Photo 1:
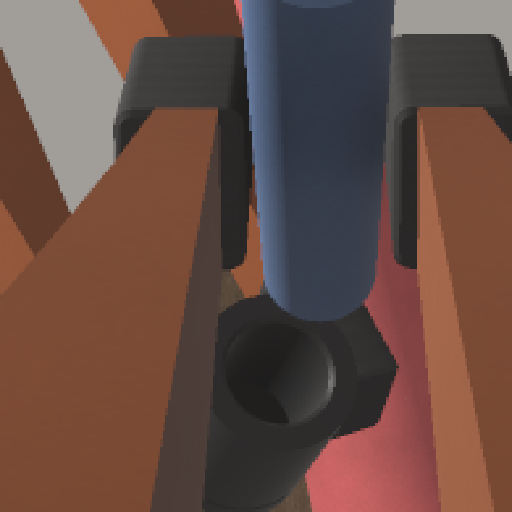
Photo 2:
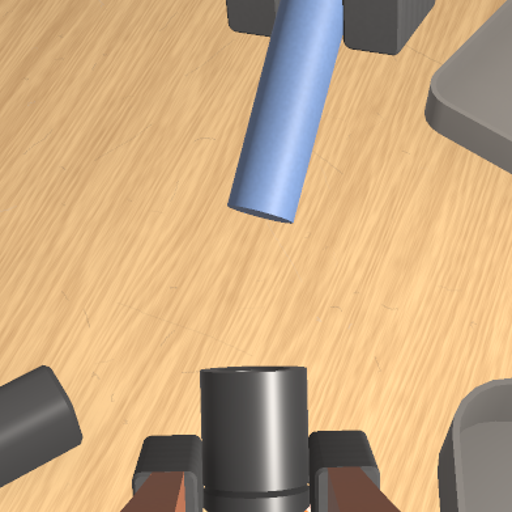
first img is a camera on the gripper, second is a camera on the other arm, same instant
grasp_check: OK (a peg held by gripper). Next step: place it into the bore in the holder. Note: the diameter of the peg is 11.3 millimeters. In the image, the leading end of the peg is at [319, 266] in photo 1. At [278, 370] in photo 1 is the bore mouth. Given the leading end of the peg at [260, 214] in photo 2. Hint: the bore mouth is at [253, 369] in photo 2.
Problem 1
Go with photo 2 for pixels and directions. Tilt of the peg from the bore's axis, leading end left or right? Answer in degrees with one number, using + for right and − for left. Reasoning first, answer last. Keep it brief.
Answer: Leading end at [260, 214]
30 mm back along its center line: [306, 35]
If it were straight, that would be at [255, 30]
The difference has a component of 50.8 px right
At about 6.11 px/mm, that's 50.8 / 6.11 = 8.3 mm
Its tail end leans asin(8.3 / 30) = 16° that way, so its leading end points left
Answer: -16

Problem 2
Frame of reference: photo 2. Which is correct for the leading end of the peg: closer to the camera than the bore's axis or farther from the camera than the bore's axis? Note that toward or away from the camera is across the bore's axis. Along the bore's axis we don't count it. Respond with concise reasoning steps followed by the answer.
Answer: Photo 2: leading end at [260, 214], bore at [253, 369]
Photo 1: leading end at [319, 266], bore at [278, 370]
Let g be the gap along the axis, d the offset away from photo 2's camera, and s the offset to the right in photo 2
s ≈ 1.7 mm
In photo 2 it looks 25.4 mm out along the axis: 1.0 g + 0.06 d = 25.4
In photo 1 it looks -2.1 mm across the axis (right is positive): 0.79 d - 0.61 s = -2.1
Solving: g = 25.5 mm, d = -1.3 mm
Answer: closer

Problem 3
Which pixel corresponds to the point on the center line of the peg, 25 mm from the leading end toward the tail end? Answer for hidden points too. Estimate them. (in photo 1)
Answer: [319, 171]

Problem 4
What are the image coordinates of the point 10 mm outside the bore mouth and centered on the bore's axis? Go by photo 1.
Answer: [301, 334]

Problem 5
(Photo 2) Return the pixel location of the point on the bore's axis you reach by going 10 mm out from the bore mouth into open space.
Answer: [251, 309]

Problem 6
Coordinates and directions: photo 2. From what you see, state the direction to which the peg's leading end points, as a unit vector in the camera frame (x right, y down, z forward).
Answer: [-0.25, 0.97, 0.05]

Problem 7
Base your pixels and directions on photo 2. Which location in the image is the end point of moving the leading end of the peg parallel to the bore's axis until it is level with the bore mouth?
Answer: [263, 369]

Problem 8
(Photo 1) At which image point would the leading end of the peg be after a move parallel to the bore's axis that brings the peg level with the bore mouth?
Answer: [259, 364]

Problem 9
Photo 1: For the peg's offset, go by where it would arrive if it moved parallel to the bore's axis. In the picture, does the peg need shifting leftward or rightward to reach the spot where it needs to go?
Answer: It needs shifting rightward.

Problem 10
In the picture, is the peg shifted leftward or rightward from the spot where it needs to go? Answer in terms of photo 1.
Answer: It's shifted leftward.
